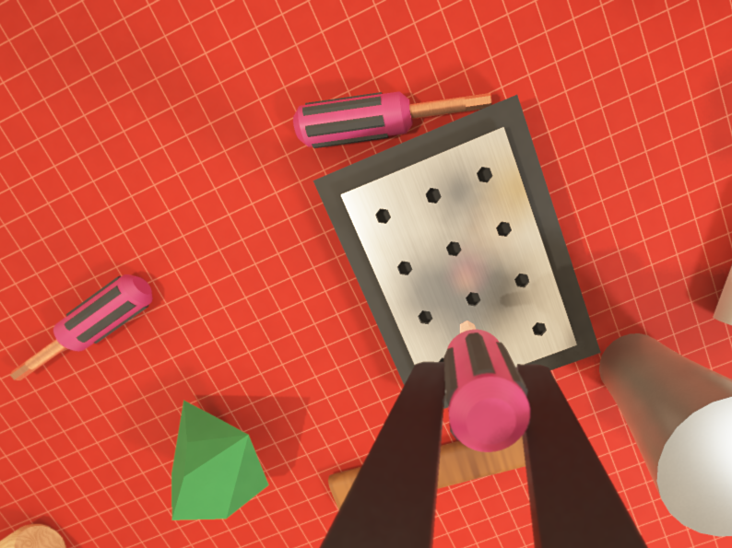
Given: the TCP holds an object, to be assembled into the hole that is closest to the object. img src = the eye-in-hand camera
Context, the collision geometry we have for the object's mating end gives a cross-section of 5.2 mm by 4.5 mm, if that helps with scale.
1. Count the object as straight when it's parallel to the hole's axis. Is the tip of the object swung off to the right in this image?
No.
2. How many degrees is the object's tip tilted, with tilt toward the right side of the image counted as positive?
-2°
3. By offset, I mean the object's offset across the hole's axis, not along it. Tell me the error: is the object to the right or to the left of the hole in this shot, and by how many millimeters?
To the left, 3 millimeters
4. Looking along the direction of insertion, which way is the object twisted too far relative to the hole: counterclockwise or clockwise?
clockwise
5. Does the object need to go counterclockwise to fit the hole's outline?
Yes
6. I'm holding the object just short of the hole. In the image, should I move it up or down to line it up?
up
